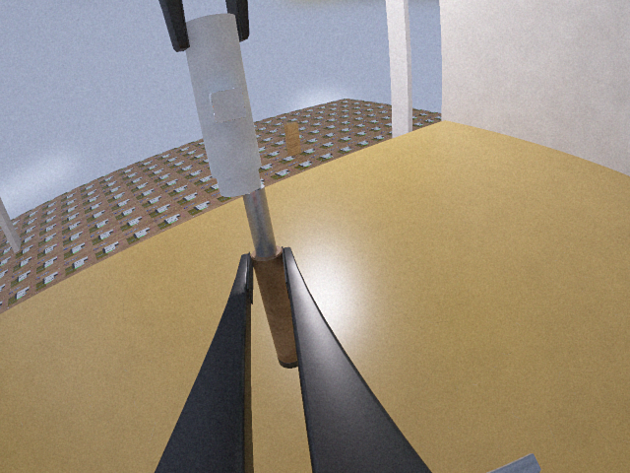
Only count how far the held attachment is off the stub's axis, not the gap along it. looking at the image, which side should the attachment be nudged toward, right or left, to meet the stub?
right
